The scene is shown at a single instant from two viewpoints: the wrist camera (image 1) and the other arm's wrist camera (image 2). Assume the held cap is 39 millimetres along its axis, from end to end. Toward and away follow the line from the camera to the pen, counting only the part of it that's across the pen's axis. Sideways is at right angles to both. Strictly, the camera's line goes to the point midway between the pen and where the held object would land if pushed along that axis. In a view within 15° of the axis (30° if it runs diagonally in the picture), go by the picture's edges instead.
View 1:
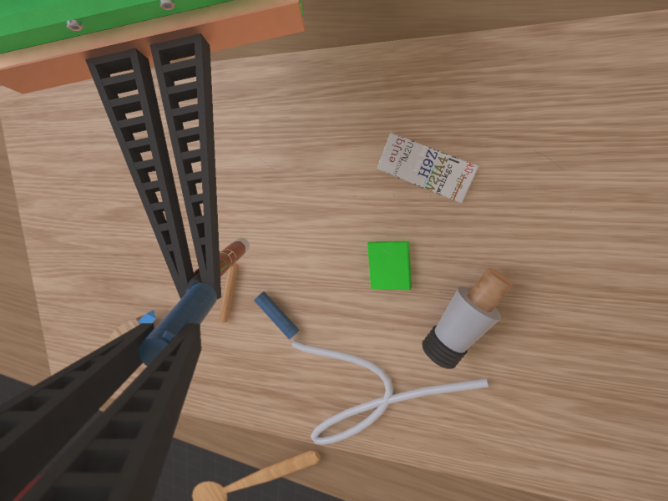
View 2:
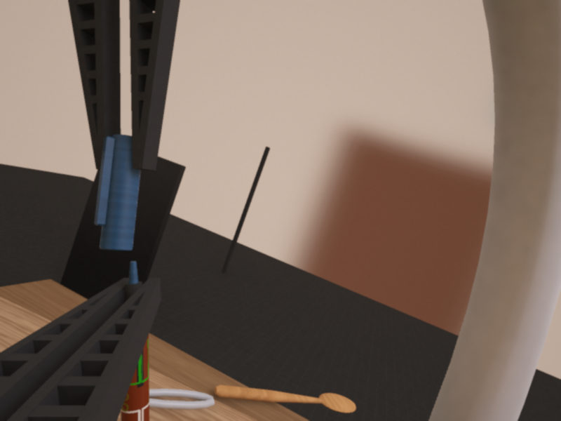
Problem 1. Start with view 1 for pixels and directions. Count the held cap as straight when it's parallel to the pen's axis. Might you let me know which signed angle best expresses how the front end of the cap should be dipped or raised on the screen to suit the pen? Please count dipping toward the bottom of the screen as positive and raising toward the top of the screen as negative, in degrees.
+8°
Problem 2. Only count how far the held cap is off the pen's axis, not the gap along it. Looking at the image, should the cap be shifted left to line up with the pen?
Yes
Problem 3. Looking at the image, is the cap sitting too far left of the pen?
No
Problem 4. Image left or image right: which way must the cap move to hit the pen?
Image left
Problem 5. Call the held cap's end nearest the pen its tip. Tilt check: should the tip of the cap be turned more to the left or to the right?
left
